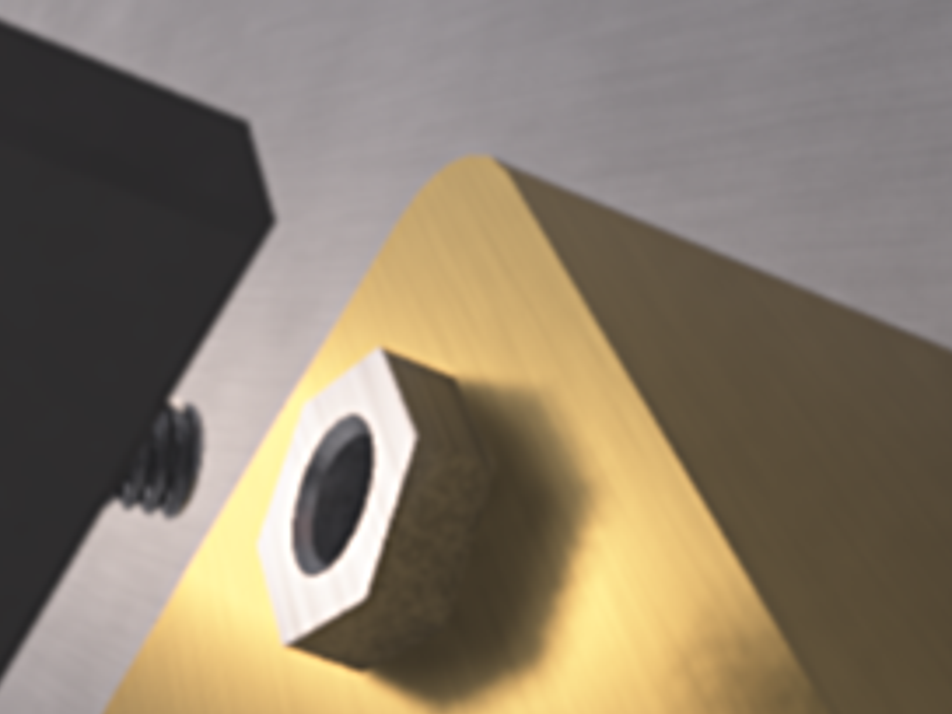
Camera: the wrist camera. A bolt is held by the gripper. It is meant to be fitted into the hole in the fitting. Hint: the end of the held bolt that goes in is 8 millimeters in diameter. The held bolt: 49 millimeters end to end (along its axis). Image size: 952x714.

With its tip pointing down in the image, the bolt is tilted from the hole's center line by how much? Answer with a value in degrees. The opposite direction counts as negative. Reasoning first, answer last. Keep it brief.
Tip at [184, 461]
10 mm back along its center line: [43, 432]
If it were straight, that would be at [49, 410]
The difference has a component of 22.8 px down in the image
At about 15.36 px/mm, that's 22.8 / 15.36 = 1.5 mm
Its rear end leans asin(1.5 / 10) = 9° that way, so its tip points up in the image
Answer: -9
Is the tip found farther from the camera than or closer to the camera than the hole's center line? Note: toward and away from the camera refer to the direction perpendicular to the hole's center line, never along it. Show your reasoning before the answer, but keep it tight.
Tip at [184, 461], hole at [331, 494]
Gap along the axis ≈ 11.9 mm
Pushed straight in, it lands at [340, 519]
Its miss has a component of 15.5 px closer to the camera
Scale that way ≈ 6.31 px/mm
Offset = 15.5 / 6.31 = 2.5 mm
Answer: closer
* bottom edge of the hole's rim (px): [310, 560]
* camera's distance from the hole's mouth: 14.1 cm
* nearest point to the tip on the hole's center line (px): [179, 436]
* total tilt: 9 degrees
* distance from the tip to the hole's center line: 2.8 mm
